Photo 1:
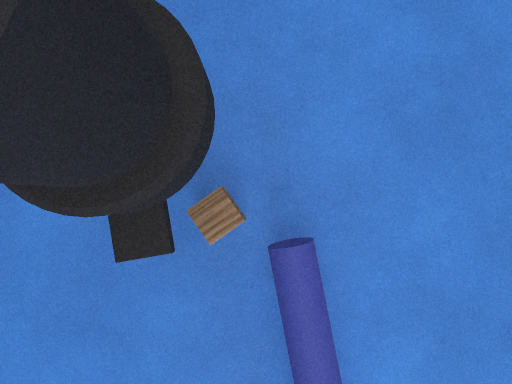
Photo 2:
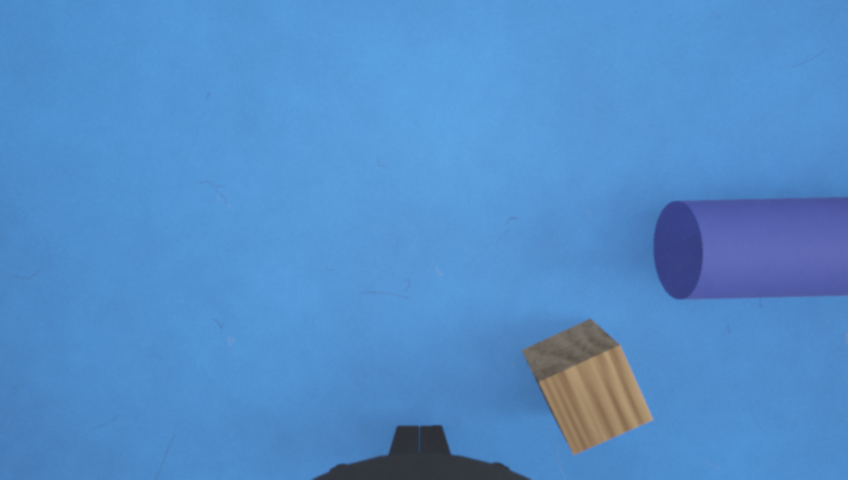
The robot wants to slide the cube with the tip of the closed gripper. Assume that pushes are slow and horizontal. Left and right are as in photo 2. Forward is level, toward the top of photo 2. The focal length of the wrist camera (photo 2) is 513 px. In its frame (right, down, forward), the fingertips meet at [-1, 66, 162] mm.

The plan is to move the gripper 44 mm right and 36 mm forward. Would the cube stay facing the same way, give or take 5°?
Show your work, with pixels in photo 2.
The push goes from [419, 448] to [563, 340].
In photo 2, it goes mostly right.
The center of mass is at [582, 382]. Projected to the push's height, it's at [575, 372].
The push's line passes above the center of mass.
Pushing right, above the center of mass, turns it clockwise.
Answer: No.
